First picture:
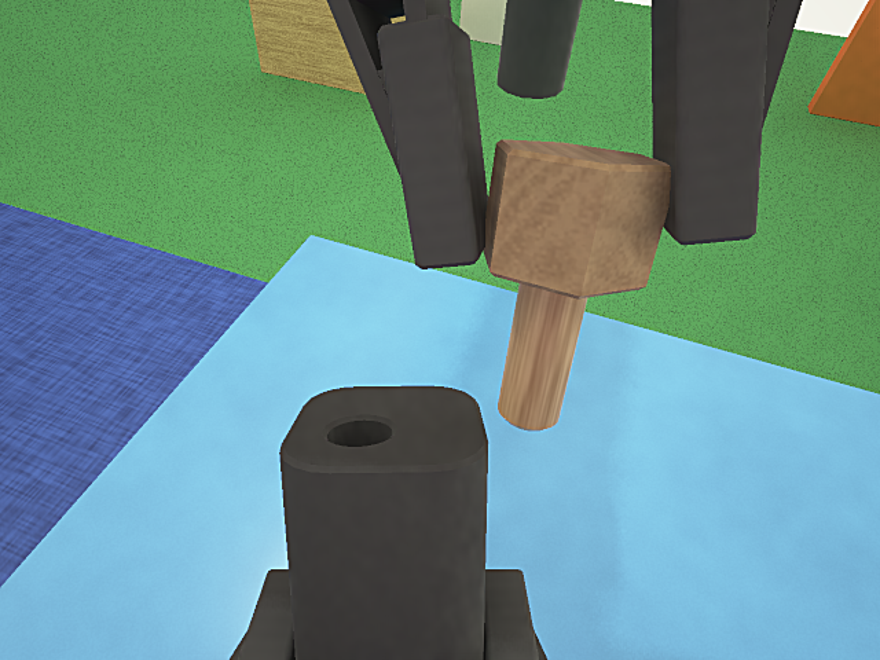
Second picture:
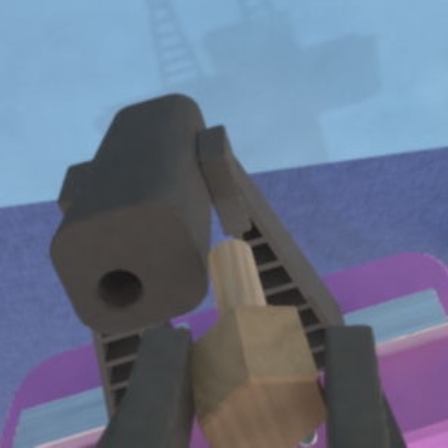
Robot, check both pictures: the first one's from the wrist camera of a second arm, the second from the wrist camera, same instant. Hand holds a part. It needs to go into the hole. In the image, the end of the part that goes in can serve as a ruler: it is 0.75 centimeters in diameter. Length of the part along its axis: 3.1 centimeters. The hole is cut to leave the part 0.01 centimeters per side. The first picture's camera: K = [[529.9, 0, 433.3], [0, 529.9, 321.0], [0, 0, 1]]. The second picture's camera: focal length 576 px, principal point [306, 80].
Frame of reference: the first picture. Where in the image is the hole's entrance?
[360, 429]

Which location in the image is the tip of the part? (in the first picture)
[526, 417]

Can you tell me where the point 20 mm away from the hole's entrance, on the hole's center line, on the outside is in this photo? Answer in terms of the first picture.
[353, 263]

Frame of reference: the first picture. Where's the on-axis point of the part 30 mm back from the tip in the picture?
[578, 167]

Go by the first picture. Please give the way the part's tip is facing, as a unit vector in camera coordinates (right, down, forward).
[-0.10, 0.91, 0.41]

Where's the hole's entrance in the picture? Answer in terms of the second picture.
[119, 290]

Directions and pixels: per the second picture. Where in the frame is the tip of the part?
[229, 252]

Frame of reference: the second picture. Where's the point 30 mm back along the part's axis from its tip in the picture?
[265, 412]

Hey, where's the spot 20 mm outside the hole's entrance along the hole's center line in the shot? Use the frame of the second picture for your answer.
[95, 381]

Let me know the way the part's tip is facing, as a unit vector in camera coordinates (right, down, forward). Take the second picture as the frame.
[-0.28, -0.44, 0.86]

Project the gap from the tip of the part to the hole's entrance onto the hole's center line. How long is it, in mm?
0.8 mm

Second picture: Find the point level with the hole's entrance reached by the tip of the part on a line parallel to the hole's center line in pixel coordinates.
[229, 250]

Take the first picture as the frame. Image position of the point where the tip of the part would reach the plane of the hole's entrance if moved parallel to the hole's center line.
[526, 422]

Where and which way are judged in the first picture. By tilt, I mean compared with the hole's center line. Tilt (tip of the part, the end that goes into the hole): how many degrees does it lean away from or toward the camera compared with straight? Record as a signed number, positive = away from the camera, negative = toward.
11°

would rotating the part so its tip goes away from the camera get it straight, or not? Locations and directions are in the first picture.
no

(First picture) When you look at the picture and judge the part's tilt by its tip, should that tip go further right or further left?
The tip should go further right.

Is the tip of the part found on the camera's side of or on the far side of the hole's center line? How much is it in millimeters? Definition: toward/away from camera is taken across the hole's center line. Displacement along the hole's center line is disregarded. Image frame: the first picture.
Far side, 2.2 mm

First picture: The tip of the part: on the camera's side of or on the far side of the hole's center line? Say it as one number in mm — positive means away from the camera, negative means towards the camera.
+2.2

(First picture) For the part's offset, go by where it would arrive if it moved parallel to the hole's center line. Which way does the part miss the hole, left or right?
right

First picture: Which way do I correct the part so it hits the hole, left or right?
left

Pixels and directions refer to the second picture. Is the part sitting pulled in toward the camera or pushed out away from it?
Pulled in toward the camera, 9.8 mm.

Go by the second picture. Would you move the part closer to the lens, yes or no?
No

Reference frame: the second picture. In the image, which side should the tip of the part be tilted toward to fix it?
Right

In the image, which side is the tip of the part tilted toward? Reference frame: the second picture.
Left
